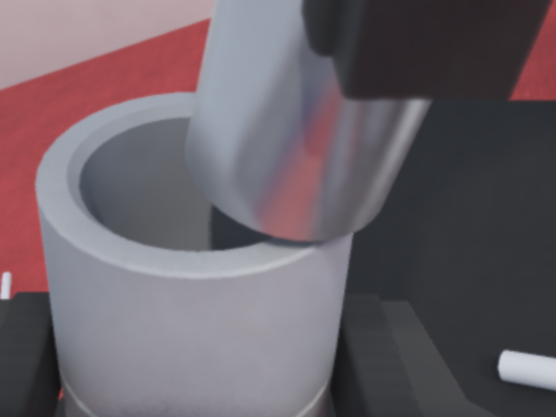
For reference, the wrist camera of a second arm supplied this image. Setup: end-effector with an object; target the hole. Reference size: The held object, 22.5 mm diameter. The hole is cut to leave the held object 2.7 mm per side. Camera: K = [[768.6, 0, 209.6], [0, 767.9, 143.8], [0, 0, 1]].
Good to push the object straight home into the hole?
No. Swing the object's back end 10° left and 9° to the far side, pivoting on its tip. Move the object 10 mm left and 4 mm to the far side. Then slide it straight in.
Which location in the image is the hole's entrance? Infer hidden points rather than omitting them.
[198, 166]
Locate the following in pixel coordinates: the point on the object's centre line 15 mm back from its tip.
[318, 67]
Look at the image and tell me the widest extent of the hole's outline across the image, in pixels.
239 px
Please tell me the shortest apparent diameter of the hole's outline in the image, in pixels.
134 px
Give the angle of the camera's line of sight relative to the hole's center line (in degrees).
56°
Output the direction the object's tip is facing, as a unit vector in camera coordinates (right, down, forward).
[-0.17, 0.73, 0.66]
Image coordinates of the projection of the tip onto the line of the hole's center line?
[198, 150]
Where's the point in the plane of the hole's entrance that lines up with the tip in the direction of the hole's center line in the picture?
[280, 191]
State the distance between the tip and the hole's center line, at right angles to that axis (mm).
10 mm
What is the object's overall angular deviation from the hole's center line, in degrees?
13°
